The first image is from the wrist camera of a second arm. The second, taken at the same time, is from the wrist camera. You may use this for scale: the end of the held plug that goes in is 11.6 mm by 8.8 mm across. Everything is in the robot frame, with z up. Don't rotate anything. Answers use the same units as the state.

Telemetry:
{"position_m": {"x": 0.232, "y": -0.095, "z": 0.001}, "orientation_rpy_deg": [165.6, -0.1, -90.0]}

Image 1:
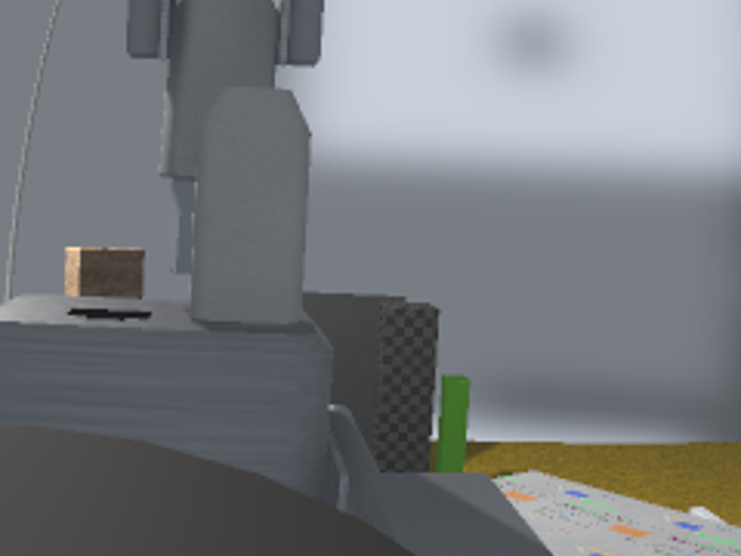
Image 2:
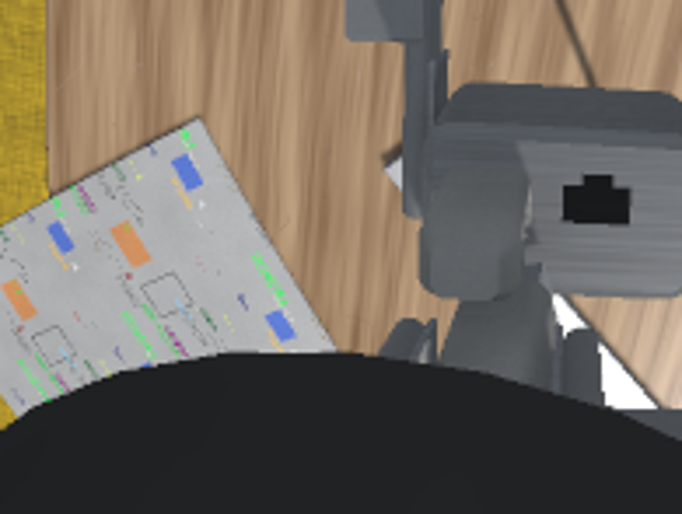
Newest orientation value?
[165.6, -0.1, -90.0]
